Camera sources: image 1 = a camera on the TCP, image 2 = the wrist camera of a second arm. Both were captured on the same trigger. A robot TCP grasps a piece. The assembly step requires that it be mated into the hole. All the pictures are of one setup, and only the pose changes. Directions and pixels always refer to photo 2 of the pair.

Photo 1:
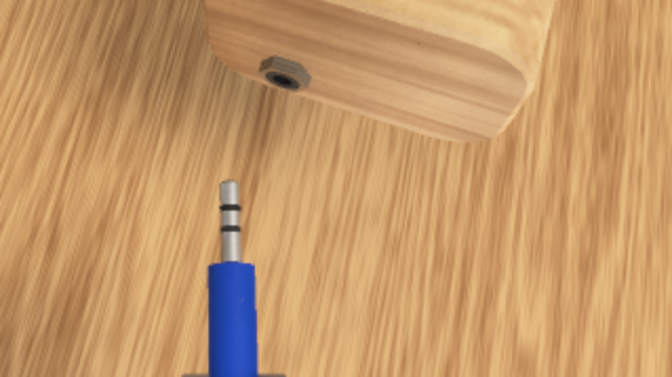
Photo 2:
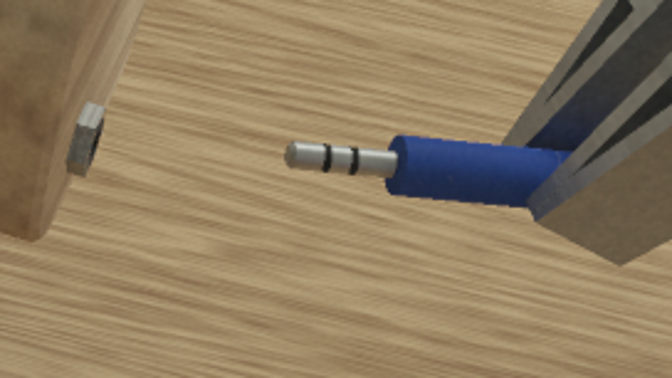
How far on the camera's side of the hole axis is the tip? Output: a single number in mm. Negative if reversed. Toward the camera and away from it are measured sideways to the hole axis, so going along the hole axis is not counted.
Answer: 7.0
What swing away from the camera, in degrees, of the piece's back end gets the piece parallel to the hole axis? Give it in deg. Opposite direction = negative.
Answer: -17
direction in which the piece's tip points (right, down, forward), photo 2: [-0.99, -0.09, -0.12]

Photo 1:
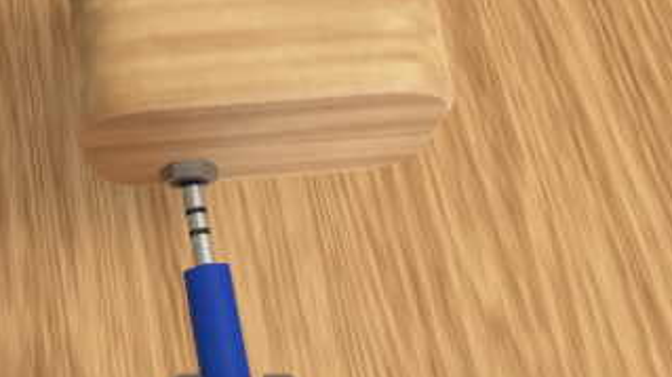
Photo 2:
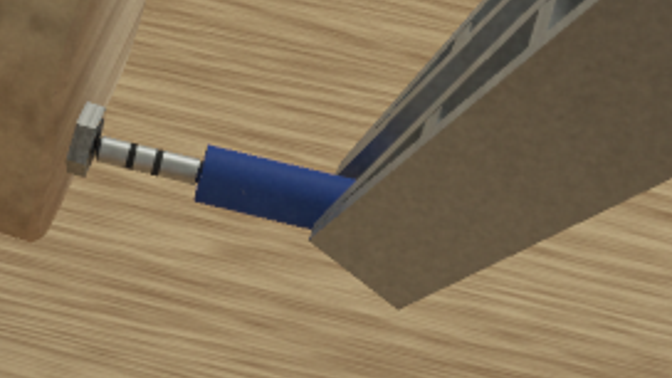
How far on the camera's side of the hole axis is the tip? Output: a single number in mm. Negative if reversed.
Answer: -0.8
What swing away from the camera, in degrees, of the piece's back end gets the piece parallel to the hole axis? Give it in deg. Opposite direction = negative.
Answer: -5
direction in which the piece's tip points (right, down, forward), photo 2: [-0.97, -0.24, 0.09]

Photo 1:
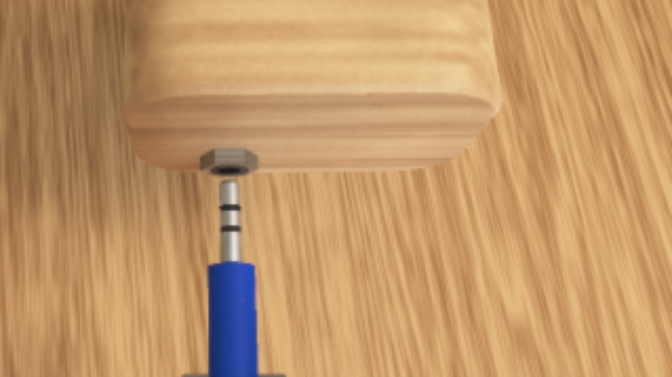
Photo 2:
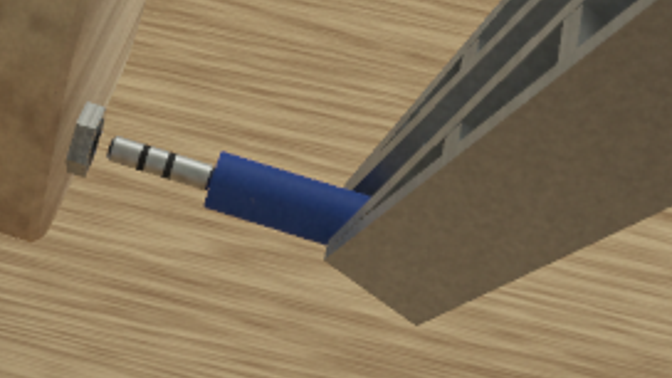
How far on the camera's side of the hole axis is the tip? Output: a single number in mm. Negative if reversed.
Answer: 0.0
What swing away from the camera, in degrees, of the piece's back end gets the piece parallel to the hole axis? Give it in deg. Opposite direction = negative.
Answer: 0
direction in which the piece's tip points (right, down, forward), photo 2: [-0.94, -0.30, 0.16]

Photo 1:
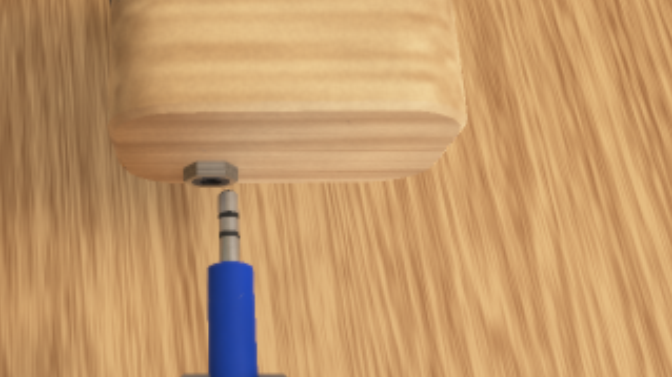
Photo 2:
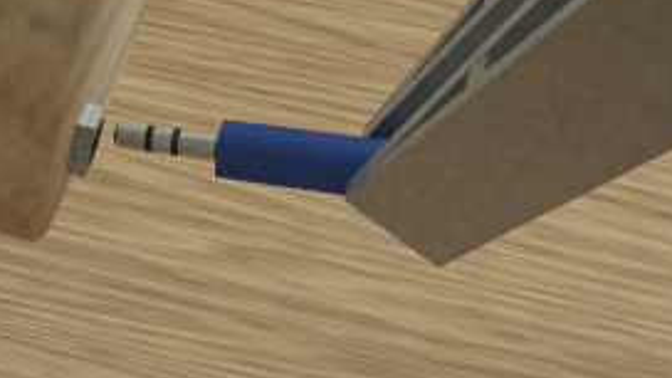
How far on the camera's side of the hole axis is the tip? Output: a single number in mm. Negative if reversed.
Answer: -2.3
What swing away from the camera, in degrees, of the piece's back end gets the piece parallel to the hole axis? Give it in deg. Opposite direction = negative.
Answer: 7
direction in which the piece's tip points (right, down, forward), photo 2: [-0.94, -0.15, 0.29]

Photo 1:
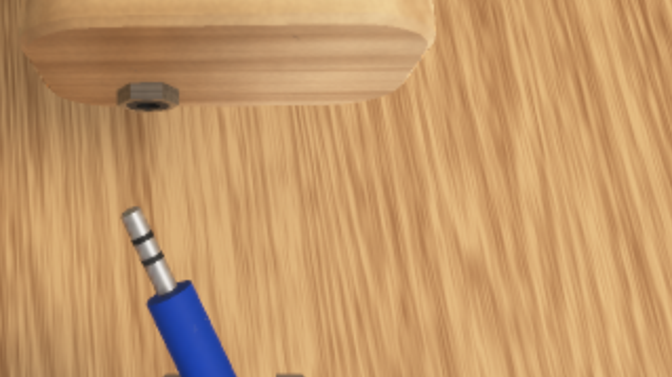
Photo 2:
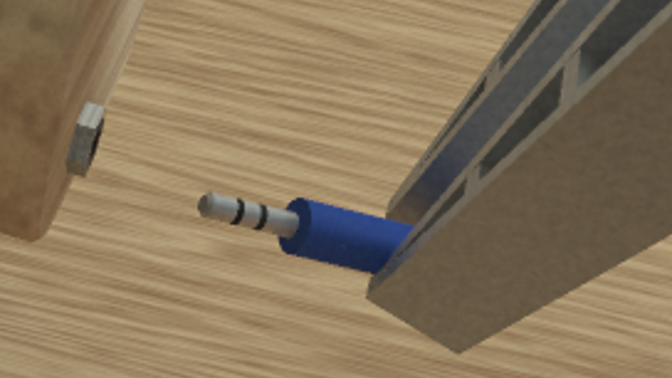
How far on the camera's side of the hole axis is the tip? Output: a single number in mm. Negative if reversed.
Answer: 0.9
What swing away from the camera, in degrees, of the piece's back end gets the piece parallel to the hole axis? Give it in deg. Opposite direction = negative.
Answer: -30
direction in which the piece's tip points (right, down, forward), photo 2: [-0.91, -0.20, -0.35]
